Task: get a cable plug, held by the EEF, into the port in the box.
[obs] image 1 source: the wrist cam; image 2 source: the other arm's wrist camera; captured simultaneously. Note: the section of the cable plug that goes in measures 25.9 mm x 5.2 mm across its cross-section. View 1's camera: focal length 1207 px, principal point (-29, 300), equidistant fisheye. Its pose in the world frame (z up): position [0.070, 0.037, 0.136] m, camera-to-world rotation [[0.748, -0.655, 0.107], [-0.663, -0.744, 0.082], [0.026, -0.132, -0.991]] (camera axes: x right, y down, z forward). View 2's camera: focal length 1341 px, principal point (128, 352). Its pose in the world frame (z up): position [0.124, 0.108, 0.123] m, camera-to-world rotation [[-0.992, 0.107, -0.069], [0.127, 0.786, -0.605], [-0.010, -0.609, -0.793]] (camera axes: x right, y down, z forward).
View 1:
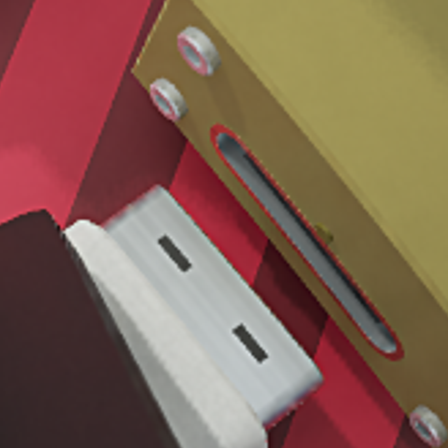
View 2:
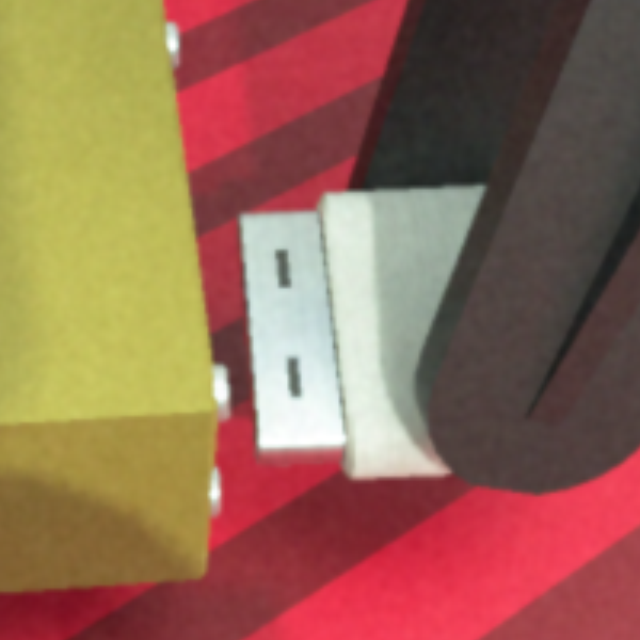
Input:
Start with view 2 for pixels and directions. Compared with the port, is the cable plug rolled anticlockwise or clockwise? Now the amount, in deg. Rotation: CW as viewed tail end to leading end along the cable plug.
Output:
anticlockwise, 12°
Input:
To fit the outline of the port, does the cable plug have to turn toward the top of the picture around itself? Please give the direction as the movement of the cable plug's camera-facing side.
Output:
yes
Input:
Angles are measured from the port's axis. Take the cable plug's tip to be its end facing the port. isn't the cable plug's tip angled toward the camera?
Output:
no
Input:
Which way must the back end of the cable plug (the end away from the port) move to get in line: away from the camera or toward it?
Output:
Away from the camera
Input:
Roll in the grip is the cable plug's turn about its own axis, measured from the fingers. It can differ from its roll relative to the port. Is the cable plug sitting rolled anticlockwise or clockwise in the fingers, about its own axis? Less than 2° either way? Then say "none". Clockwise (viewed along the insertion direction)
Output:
anticlockwise
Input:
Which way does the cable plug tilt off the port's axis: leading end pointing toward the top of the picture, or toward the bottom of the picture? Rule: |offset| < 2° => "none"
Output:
none
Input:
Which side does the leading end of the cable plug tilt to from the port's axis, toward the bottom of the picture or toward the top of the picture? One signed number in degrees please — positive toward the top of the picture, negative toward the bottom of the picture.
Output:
1
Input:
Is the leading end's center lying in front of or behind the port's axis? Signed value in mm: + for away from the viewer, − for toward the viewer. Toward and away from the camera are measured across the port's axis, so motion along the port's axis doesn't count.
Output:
3.7
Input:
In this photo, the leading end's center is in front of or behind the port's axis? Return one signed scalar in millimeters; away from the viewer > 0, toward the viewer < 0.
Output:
3.7
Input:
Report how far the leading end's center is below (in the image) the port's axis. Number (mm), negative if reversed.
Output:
4.1
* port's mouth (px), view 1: (307, 243)
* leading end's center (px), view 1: (238, 284)
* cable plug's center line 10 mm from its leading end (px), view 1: (159, 343)
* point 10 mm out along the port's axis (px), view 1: (229, 307)
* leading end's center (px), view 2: (246, 335)
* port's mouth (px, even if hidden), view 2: (181, 296)
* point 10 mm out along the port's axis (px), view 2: (288, 289)
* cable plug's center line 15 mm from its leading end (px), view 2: (403, 328)
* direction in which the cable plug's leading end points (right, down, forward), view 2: [-1.00, 0.05, 0.01]
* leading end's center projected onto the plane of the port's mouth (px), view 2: (181, 339)
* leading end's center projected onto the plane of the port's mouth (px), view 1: (285, 245)
